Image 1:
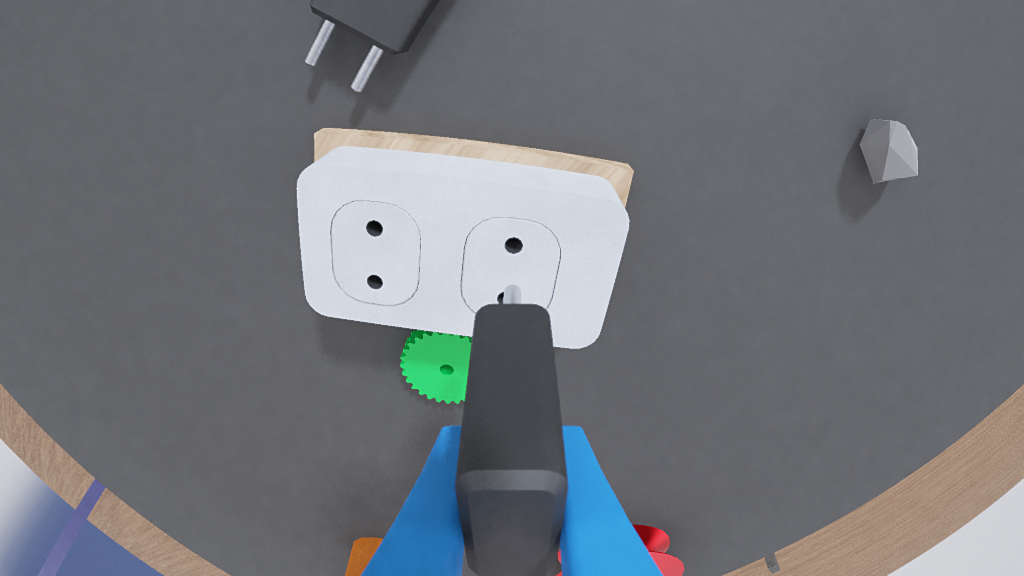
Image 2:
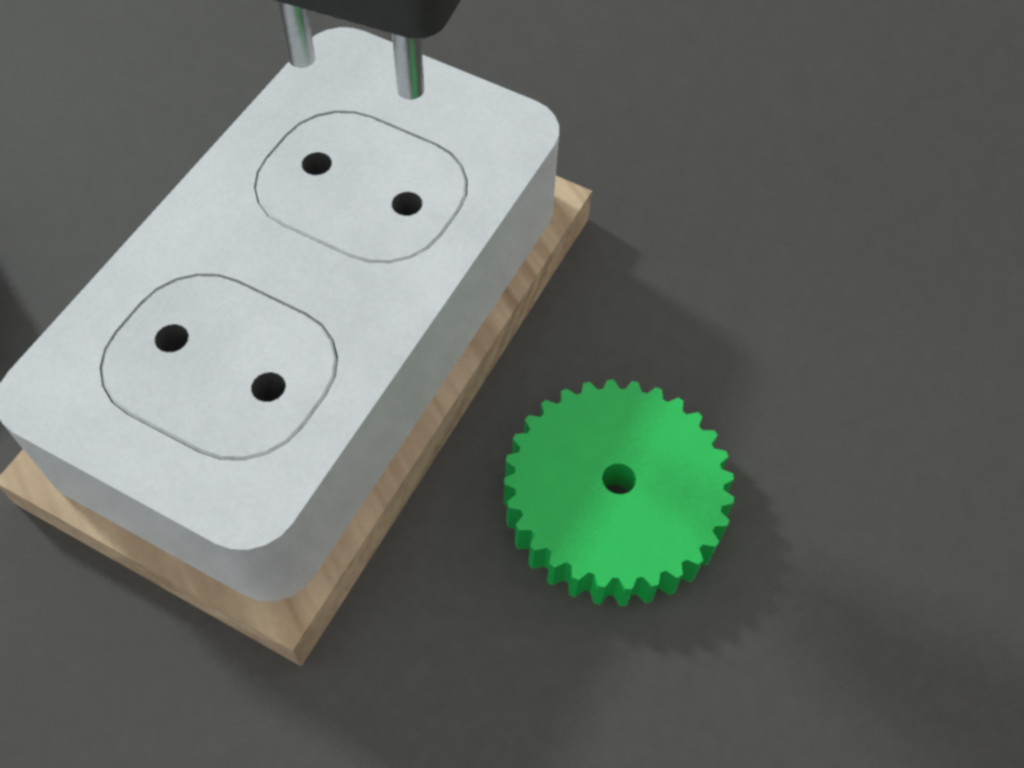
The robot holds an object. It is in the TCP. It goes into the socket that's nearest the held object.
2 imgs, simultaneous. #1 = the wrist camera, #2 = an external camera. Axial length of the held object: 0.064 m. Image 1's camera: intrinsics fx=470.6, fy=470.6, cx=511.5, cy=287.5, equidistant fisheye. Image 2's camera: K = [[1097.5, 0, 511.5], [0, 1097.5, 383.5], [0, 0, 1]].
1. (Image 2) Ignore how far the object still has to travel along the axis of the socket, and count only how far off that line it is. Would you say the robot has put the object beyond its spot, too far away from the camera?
Yes

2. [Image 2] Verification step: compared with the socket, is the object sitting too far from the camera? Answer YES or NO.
YES

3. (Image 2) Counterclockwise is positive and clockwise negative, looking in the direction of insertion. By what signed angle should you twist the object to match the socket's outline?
-8°

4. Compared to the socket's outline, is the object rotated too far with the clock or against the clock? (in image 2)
against
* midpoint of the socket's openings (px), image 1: [509, 273]
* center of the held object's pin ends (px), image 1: [512, 321]
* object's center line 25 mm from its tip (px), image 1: [512, 385]
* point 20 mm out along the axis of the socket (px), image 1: [507, 308]
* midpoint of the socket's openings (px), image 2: [361, 183]
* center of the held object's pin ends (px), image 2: [356, 76]
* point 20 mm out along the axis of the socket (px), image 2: [349, 102]
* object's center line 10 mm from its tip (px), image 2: [349, 26]
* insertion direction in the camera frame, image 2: [-0.02, 0.50, 0.86]
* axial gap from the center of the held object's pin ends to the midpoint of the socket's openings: 24.7 mm
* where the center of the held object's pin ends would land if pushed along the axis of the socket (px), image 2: [370, 179]
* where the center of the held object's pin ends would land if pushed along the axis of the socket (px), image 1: [514, 276]

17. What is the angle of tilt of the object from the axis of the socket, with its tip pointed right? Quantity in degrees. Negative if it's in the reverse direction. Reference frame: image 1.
-1

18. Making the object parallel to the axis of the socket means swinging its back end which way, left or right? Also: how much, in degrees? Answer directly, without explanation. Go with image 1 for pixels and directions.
1 degree left
